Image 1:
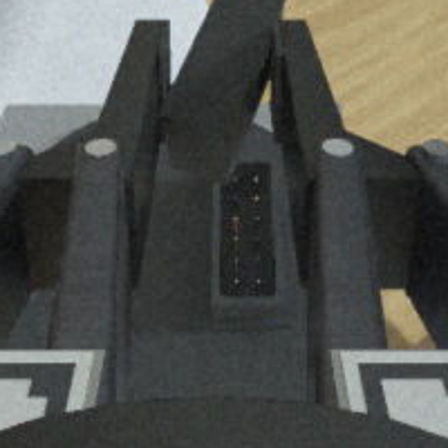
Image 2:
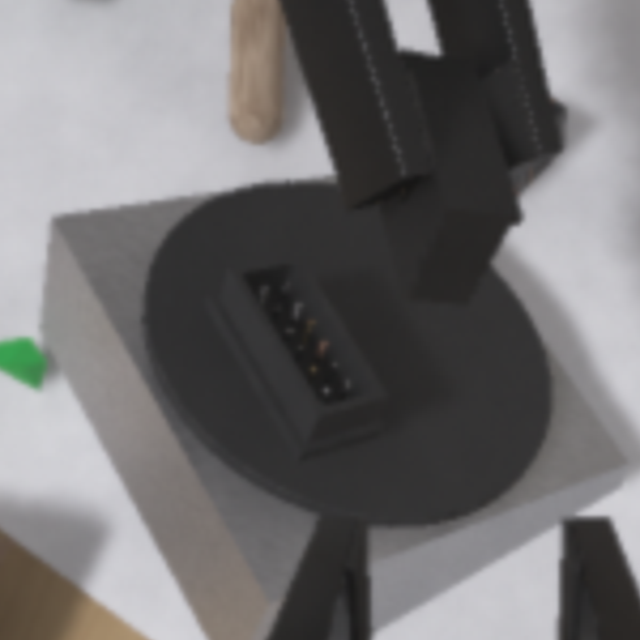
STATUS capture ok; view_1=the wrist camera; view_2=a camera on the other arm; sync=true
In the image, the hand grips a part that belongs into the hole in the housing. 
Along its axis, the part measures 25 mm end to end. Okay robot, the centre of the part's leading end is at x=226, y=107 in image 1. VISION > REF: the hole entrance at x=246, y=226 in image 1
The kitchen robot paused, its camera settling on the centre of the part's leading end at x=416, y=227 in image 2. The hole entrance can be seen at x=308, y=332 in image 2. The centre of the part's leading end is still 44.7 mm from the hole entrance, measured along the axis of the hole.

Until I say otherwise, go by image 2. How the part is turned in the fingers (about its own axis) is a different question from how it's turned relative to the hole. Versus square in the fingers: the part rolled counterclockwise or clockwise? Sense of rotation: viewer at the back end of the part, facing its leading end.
Clockwise

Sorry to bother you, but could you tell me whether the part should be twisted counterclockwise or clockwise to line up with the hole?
Counterclockwise

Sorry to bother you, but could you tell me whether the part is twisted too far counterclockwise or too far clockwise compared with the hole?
Clockwise

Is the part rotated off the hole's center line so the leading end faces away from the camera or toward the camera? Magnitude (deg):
0°

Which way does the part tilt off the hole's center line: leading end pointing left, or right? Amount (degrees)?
Right, 1°

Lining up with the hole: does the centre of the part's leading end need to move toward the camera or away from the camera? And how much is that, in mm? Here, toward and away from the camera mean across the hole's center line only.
Away, 3.7 mm

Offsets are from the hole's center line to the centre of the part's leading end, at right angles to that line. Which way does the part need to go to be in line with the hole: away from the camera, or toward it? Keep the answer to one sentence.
It needs to go away from the camera.
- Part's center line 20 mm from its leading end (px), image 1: x=227, y=60
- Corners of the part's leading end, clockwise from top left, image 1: x=226, y=37, x=280, y=53, x=227, y=187, x=167, y=167
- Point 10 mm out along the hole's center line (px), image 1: x=247, y=211
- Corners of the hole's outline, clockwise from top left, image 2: x=240, y=273, x=295, y=262, x=376, y=391, x=322, y=406
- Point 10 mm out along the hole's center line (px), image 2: x=320, y=303
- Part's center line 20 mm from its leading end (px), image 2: x=451, y=149
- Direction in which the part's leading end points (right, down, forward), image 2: [-0.37, 0.48, 0.80]
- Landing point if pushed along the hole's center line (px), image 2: x=351, y=365
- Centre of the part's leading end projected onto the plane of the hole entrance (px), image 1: x=227, y=188

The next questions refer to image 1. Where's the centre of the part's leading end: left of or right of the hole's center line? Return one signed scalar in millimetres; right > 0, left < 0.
-5.6
